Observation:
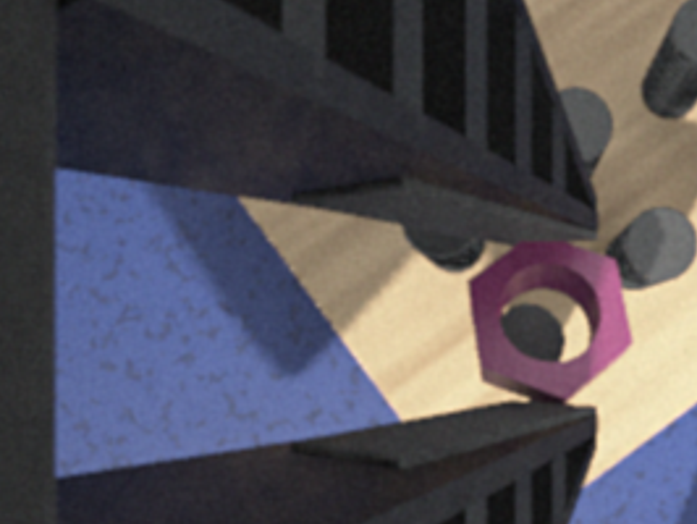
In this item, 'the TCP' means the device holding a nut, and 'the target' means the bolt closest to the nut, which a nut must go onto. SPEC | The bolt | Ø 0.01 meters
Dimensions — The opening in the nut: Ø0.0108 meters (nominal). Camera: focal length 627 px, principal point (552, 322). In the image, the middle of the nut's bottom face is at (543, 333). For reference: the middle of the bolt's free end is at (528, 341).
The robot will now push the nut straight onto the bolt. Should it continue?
No. Swing the nut's tail end 2° left and 15° down in the image, pivoting on its leading end. Move the nut 1.7 mm left and 1.1 mm down in the image. Then slide it straight on.
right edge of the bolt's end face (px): (565, 341)
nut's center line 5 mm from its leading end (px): (547, 321)
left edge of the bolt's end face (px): (490, 341)
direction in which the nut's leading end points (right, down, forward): [-0.10, 0.28, 0.96]
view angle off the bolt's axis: 1°
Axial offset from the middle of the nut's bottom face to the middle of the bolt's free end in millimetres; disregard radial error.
Unclear when looking along the axis: about 2 to 13 mm. A look from the side would help.
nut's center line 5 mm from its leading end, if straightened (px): (545, 333)
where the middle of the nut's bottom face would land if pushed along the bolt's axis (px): (541, 333)
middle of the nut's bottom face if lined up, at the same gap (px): (529, 342)
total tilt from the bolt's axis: 15°
